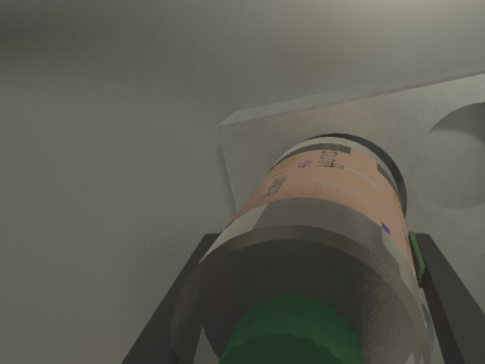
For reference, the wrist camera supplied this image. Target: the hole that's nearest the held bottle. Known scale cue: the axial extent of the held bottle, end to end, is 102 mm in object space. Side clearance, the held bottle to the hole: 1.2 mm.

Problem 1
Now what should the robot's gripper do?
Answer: Swing the held bottle's back end 5.1 deg right, pivoting on its leading end. Shift the held bottle 2.3 mm right. Then push it straight in.

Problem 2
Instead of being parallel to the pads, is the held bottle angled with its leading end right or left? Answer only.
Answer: Right
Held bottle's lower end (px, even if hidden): [330, 202]
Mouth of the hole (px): [336, 202]
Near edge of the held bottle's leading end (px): [326, 141]
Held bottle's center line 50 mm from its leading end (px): [316, 262]
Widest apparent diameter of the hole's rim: 140 px
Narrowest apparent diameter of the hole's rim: 135 px
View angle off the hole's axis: 19.0 deg
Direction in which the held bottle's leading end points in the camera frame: [0.12, -0.12, 0.99]
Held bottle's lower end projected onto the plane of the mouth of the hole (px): [330, 200]
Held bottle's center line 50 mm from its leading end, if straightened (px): [333, 263]
